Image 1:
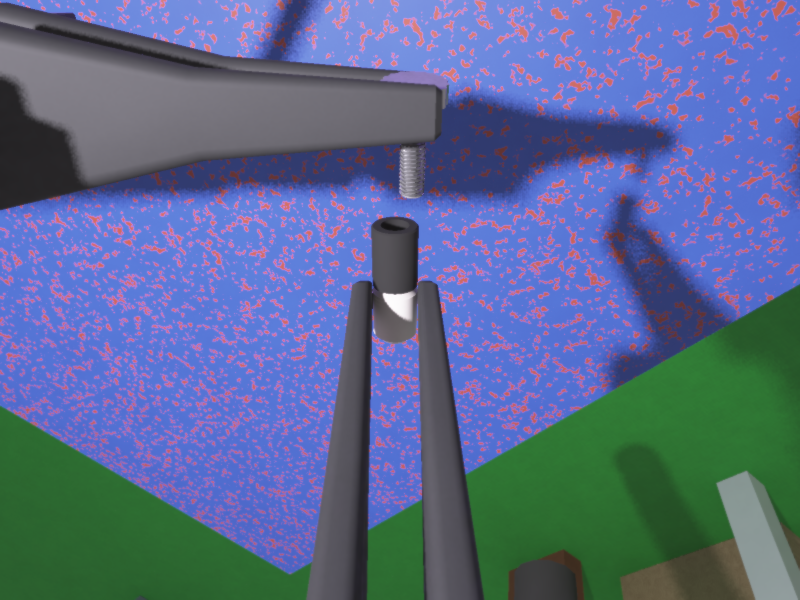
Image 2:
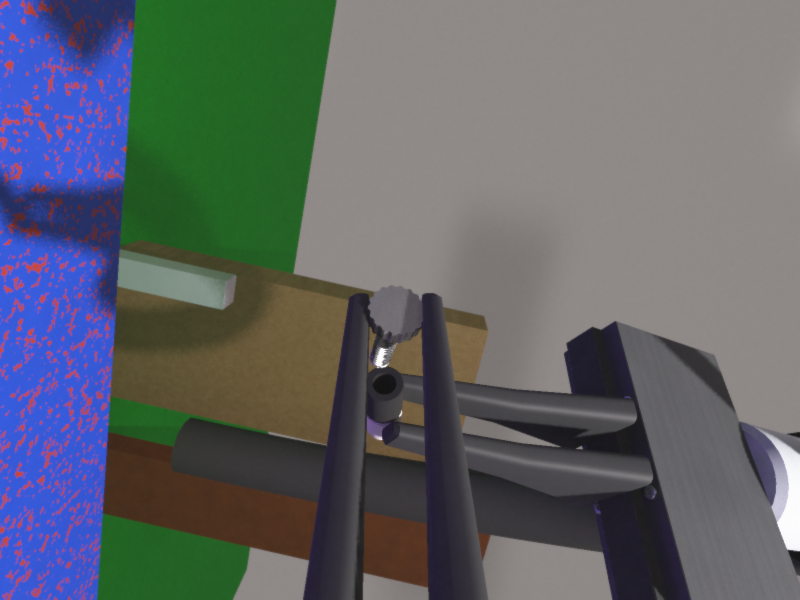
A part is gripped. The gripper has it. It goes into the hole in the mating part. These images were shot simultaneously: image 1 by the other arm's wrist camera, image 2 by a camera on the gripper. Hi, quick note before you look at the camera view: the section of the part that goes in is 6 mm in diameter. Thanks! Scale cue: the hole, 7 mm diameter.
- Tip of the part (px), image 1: [411, 192]
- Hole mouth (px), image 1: [394, 225]
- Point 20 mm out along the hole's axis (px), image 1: [394, 141]
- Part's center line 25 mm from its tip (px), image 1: [414, 85]
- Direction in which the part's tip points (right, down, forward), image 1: [-0.01, 0.76, 0.65]
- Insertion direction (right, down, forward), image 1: [0.00, 0.86, 0.51]
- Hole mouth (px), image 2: [384, 383]
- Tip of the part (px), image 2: [379, 358]
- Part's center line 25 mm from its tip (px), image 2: [396, 310]
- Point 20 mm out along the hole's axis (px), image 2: [385, 349]
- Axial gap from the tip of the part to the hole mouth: 8 mm
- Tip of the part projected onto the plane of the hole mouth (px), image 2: [379, 371]
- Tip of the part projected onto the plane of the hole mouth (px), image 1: [411, 222]
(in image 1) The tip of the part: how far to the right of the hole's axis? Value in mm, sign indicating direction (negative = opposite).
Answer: 4
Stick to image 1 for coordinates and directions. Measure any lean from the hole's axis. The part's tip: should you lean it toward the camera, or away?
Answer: toward
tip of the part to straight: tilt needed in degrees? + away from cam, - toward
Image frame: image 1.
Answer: -9°
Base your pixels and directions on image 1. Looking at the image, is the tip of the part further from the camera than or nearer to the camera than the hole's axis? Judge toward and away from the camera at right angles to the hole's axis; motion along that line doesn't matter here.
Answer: Further
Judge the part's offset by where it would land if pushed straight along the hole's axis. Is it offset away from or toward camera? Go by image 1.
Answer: Away
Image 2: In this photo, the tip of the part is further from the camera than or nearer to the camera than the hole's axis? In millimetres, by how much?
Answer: Further, 4 mm
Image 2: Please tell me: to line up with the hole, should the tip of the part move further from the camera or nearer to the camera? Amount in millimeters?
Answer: Nearer, 4 mm
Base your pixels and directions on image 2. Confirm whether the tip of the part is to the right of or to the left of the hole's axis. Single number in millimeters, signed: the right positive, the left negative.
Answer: -2
